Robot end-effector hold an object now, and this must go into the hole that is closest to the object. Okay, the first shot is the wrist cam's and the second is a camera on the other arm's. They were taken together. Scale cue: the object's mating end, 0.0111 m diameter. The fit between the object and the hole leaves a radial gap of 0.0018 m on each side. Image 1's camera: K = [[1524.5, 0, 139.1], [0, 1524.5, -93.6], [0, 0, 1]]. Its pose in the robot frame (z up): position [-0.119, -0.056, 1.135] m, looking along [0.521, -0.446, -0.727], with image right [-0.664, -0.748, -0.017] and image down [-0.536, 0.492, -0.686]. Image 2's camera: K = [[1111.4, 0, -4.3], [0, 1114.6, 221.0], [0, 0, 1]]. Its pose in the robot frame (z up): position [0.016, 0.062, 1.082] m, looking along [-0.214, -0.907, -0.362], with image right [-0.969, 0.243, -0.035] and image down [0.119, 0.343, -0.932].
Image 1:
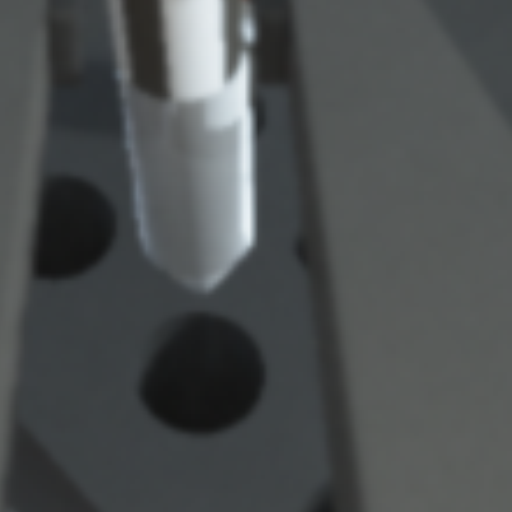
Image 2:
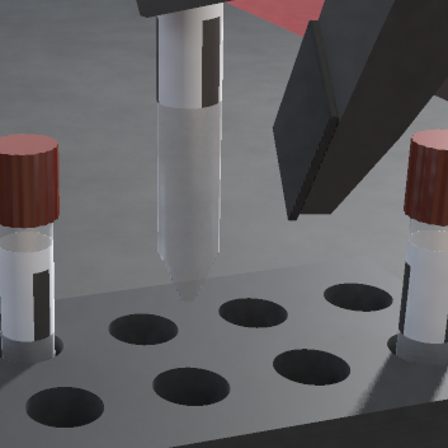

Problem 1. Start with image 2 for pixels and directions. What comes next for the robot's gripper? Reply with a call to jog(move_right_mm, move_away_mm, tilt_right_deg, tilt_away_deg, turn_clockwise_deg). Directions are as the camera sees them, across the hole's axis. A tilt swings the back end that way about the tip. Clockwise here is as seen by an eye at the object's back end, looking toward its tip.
jog(1.0, -0.2, 1, 3, 0)
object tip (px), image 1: [200, 280]
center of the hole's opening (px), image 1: [199, 371]
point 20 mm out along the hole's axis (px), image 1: [201, 281]
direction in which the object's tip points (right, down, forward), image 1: [0.07, 0.69, 0.72]
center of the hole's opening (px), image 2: [191, 386]
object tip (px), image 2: [188, 298]
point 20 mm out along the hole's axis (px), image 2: [194, 290]
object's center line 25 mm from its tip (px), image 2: [188, 172]
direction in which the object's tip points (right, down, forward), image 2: [0.07, 0.91, 0.40]
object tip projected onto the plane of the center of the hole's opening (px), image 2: [185, 385]
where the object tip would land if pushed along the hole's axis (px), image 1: [198, 362]
